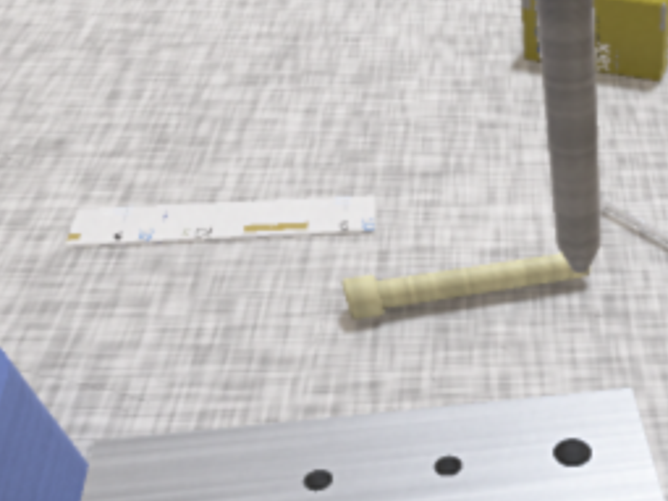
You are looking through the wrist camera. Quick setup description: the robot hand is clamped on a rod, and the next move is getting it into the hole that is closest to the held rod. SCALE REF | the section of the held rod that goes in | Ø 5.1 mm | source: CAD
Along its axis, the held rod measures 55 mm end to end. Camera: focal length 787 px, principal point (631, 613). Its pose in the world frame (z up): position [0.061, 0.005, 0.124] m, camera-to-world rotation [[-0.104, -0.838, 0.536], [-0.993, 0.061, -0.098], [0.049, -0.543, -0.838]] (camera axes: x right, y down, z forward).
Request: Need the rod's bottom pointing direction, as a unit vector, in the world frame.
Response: [-0.02, -0.05, -1.00]

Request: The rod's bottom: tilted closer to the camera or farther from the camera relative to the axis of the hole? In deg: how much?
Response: Closer, 1 deg

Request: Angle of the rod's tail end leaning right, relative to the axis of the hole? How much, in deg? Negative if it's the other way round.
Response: -3

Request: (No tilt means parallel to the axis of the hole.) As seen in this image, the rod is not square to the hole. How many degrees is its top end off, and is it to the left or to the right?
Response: 3 degrees, to the left

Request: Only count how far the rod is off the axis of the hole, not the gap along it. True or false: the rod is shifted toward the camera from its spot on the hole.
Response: False

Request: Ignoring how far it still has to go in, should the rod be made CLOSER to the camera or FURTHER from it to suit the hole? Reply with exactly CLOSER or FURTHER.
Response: CLOSER

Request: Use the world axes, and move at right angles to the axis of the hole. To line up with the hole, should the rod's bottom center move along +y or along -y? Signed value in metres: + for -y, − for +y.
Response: -0.0014
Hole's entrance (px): (572, 452)
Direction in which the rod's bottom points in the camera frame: [0.00, 0.56, 0.83]

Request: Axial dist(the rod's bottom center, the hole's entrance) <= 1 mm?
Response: No
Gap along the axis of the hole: 0.0267 m
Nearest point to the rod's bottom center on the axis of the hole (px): (569, 281)
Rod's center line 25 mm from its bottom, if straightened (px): (578, 5)
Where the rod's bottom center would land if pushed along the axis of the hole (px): (581, 439)
